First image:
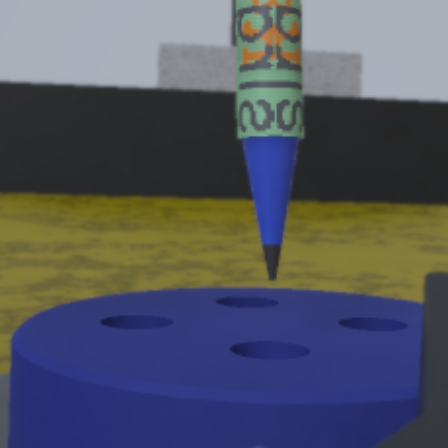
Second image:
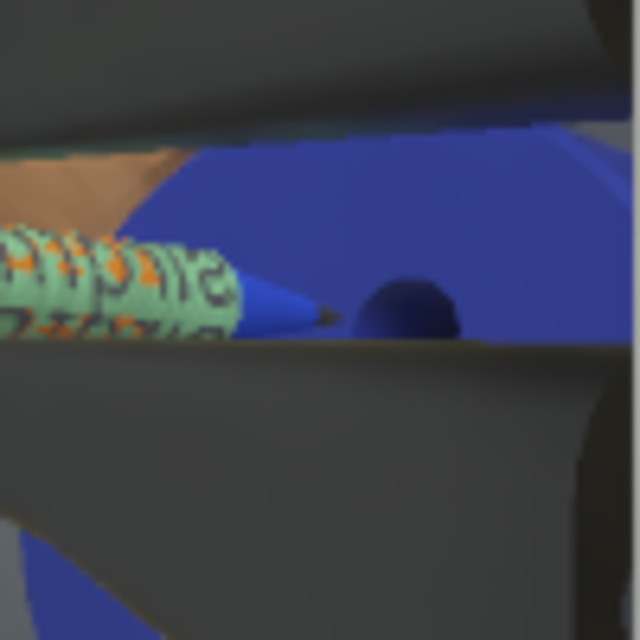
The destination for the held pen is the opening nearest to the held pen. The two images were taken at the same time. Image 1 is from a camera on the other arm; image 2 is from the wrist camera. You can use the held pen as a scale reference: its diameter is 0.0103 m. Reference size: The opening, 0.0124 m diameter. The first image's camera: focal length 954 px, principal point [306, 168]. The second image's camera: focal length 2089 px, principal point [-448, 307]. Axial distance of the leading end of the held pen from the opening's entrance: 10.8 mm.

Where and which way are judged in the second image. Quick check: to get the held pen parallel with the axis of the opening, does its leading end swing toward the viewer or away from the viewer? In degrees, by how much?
toward, 1 degree
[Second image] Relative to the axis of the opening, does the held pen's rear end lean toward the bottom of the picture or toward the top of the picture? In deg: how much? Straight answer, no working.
down, 6 degrees
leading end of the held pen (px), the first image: [272, 279]
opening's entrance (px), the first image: [269, 349]
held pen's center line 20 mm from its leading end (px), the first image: [270, 150]
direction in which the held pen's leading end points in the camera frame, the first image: [0.02, 1.00, -0.06]
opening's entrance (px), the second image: [404, 335]
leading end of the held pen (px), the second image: [339, 318]
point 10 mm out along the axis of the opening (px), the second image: [344, 319]
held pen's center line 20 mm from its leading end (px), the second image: [208, 305]
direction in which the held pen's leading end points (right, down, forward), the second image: [0.83, 0.07, 0.55]
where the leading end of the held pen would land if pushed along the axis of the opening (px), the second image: [404, 336]
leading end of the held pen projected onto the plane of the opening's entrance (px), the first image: [269, 349]
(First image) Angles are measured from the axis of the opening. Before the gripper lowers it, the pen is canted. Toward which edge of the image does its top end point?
Left
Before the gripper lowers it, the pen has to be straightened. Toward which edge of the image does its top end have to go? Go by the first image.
Right
